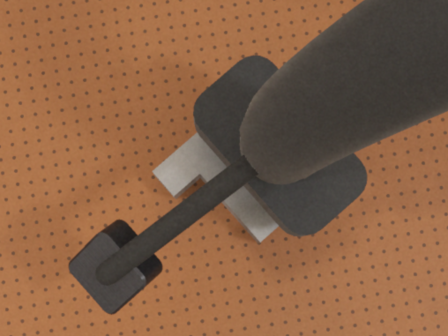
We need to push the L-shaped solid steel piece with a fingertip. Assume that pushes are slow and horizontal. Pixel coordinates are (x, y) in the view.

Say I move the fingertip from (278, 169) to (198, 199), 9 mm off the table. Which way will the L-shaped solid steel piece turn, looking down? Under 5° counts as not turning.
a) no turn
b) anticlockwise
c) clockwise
c
